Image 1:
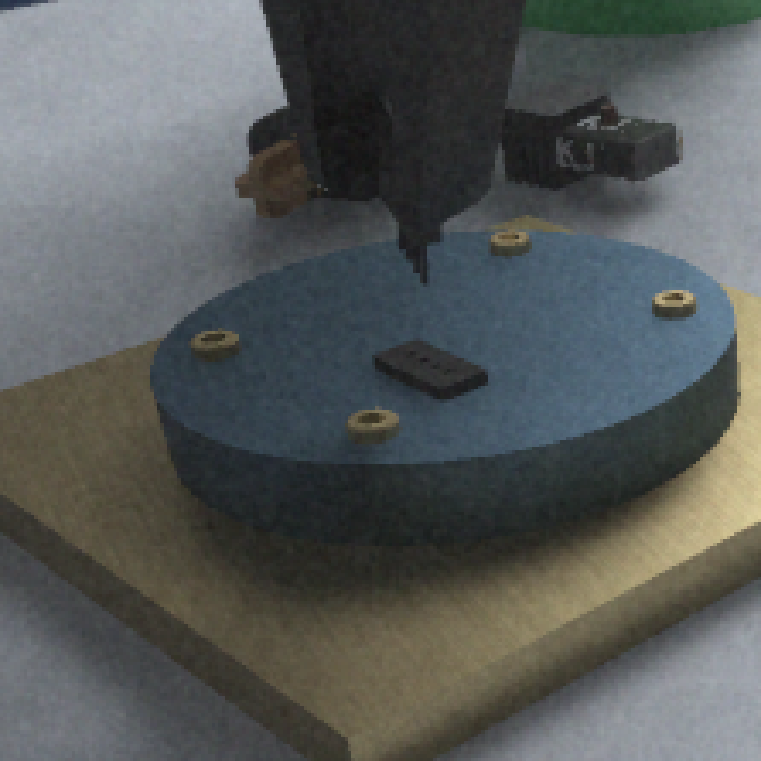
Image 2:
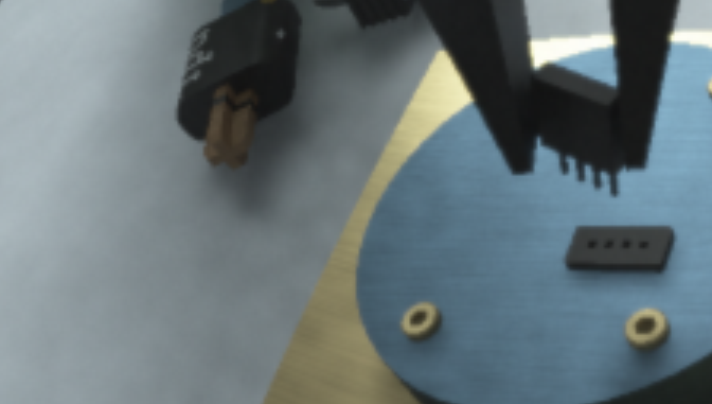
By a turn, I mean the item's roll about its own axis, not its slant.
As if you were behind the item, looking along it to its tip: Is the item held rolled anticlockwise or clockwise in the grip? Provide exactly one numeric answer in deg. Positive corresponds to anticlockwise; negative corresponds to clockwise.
-31
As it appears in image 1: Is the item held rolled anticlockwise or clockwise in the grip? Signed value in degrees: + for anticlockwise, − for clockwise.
-31
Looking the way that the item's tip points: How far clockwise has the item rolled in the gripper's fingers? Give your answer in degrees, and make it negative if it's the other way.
31
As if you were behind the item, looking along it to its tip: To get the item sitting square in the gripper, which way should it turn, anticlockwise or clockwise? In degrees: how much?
Anticlockwise, 31 degrees
